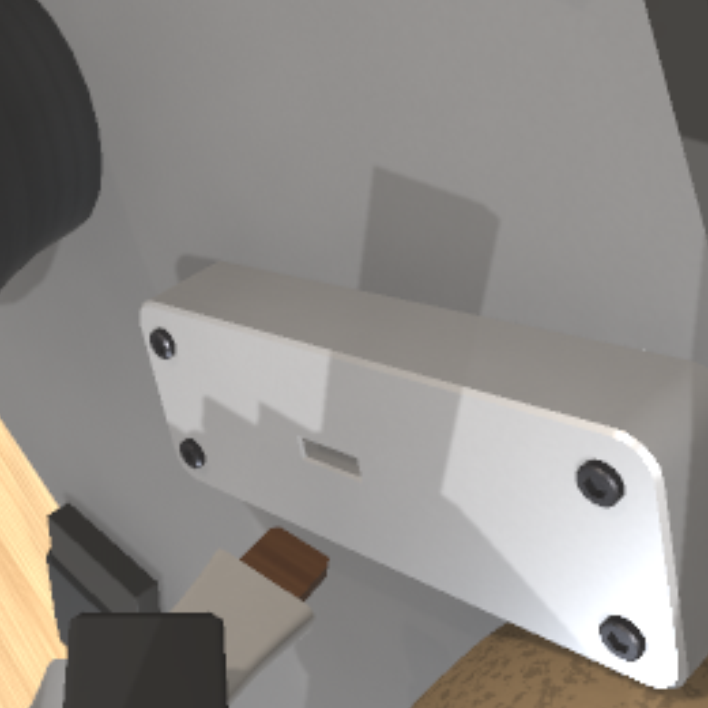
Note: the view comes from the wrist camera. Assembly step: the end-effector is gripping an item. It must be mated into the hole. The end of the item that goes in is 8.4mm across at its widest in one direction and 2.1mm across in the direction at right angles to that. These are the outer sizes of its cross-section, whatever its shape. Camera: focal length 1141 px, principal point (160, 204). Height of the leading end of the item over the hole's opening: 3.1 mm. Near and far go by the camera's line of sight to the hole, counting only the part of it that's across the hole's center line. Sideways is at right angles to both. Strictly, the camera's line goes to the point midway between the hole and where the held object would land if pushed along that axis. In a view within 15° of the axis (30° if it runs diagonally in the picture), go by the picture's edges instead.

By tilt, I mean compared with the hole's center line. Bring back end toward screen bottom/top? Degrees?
Toward screen top, 7°
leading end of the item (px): (303, 546)

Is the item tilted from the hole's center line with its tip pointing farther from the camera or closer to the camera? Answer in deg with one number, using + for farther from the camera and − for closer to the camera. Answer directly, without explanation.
7

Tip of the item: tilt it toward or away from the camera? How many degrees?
Toward, 7°
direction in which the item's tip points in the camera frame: [0.64, -0.39, 0.66]
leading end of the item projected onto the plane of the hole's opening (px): (320, 533)

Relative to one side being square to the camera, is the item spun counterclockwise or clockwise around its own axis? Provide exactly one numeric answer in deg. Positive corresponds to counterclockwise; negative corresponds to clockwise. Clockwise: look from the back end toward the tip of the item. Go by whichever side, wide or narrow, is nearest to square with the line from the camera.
22
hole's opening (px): (328, 458)

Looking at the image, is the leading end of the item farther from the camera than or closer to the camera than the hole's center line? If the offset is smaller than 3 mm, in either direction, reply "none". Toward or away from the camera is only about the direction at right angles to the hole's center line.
farther

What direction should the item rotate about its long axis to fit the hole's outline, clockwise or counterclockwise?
counterclockwise

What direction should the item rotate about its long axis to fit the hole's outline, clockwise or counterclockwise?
counterclockwise
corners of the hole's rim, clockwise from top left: (299, 439), (355, 459), (359, 479), (304, 457)

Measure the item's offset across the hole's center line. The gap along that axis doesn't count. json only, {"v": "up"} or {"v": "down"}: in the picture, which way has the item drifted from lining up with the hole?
{"v": "down"}
